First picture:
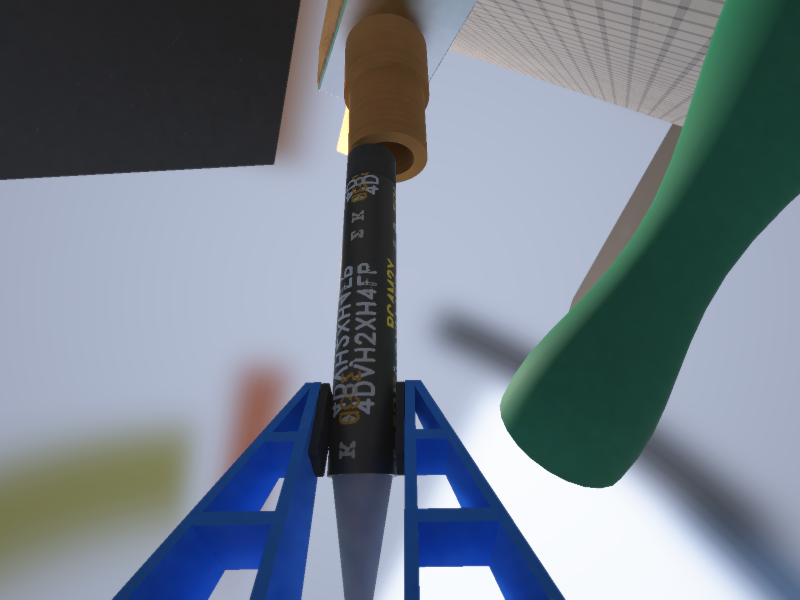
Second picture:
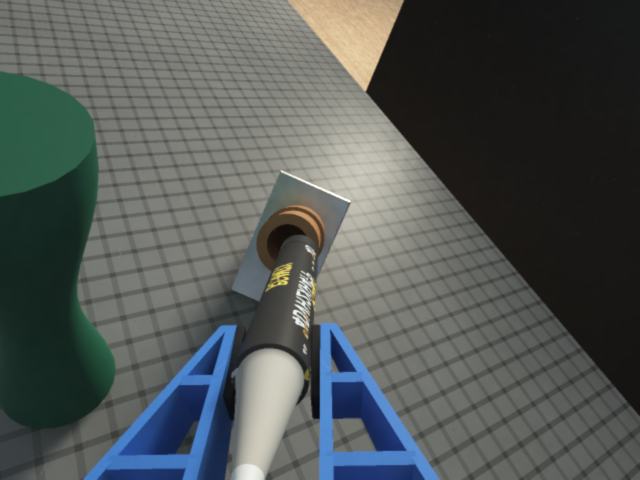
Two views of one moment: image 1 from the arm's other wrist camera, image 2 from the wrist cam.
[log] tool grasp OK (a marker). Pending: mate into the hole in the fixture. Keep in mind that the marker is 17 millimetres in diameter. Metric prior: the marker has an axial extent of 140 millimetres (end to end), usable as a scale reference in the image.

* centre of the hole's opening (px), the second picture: [287, 245]
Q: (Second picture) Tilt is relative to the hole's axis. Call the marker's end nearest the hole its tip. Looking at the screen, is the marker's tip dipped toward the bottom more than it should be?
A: No
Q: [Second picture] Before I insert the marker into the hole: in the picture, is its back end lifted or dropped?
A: Dropped
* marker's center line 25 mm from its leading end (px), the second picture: [295, 269]
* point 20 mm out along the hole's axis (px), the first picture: [388, 207]
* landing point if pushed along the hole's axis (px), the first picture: [371, 154]
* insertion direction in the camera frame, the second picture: [0.03, -0.11, 0.99]
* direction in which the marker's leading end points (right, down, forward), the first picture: [-0.01, -0.89, 0.46]
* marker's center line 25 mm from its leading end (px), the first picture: [370, 216]
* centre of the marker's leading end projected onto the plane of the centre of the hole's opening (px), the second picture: [299, 251]
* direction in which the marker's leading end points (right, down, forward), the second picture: [0.01, -0.24, 0.97]
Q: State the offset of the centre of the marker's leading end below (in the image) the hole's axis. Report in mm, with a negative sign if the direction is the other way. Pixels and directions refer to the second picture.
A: +3.1
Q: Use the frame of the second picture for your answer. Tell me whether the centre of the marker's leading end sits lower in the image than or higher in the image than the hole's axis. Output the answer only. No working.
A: lower
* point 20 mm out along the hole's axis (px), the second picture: [282, 251]
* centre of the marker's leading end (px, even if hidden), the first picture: [371, 160]
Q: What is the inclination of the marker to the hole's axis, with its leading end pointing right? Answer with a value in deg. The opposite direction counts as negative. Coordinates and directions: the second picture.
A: -1
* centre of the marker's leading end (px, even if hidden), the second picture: [299, 252]
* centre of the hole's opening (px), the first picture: [387, 159]
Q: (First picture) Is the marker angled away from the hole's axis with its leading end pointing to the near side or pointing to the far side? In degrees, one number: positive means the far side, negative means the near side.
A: +7
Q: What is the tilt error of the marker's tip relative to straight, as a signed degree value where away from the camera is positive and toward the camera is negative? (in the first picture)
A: +7°
